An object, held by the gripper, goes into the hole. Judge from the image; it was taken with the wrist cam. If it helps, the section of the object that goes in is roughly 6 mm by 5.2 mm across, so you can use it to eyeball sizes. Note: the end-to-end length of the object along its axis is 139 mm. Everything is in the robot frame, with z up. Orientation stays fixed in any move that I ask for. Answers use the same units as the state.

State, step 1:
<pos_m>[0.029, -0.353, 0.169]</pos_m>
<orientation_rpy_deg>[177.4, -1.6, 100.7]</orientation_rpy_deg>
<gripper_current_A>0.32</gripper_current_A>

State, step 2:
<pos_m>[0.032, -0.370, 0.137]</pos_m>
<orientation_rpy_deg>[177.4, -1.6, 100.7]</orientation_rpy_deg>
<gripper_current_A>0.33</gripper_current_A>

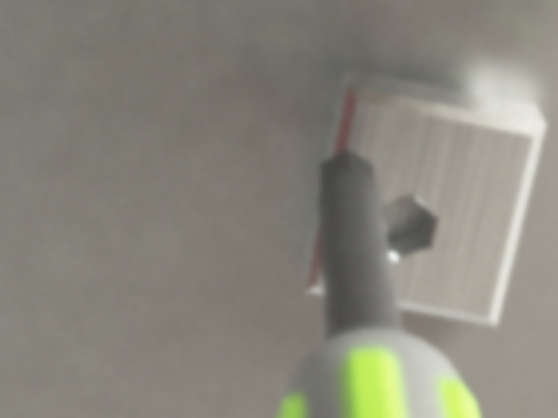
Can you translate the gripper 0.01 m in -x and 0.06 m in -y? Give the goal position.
[0.022, -0.430, 0.137]
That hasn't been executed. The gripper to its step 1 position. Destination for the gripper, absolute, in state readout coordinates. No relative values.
[0.029, -0.353, 0.169]
